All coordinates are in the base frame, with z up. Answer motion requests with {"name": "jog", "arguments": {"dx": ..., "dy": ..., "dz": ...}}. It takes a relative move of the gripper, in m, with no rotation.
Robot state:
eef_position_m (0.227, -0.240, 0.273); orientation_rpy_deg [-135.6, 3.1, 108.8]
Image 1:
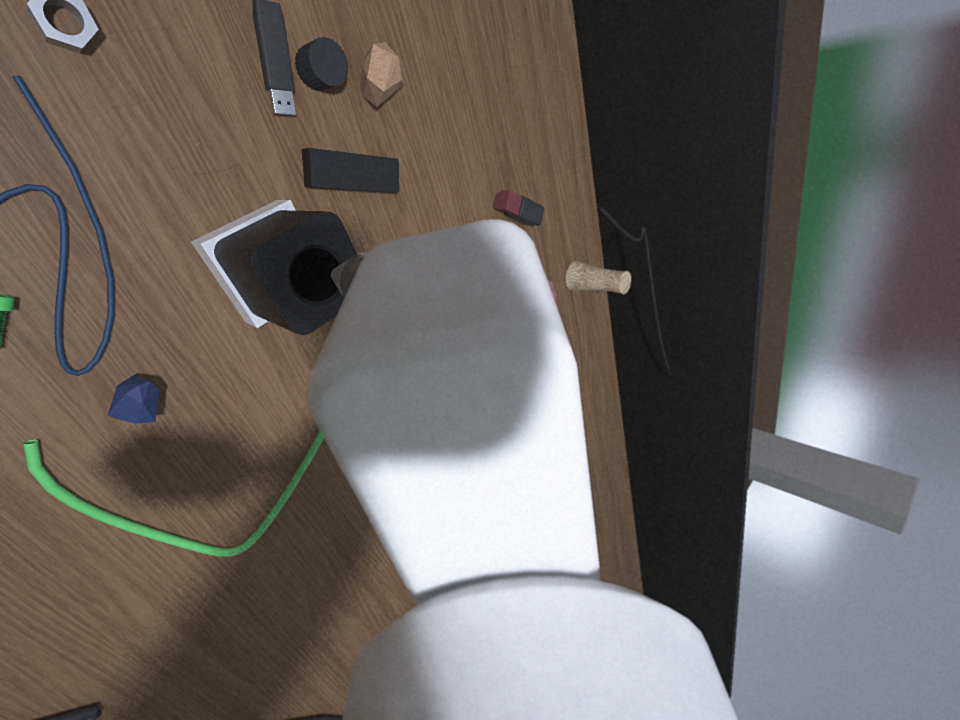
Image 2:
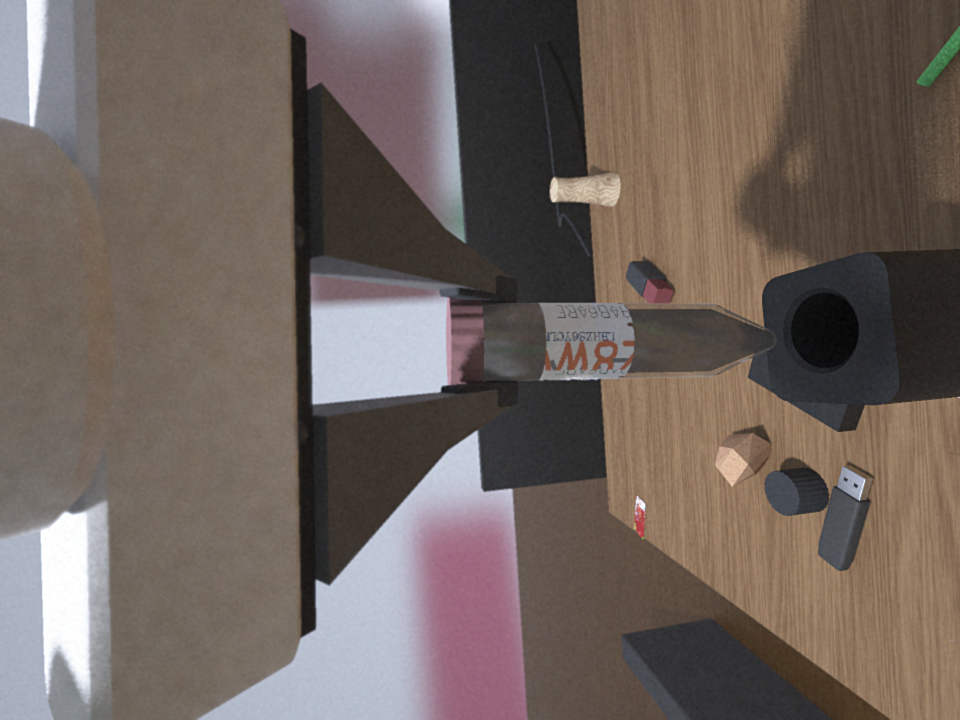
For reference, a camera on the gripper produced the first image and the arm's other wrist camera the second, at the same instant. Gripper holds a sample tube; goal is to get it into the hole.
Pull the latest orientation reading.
[-135.6, 3.1, 108.8]
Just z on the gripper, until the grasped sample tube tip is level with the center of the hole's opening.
{"name": "jog", "arguments": {"dx": 0.000, "dy": 0.000, "dz": -0.018}}
